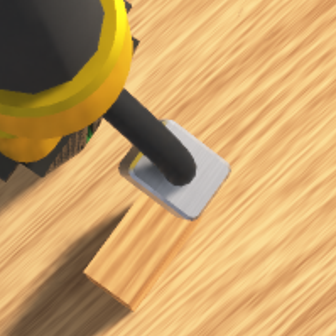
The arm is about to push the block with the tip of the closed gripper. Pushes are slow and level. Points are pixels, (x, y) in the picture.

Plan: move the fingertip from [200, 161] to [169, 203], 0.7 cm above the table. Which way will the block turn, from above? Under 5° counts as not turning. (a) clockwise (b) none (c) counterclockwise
b
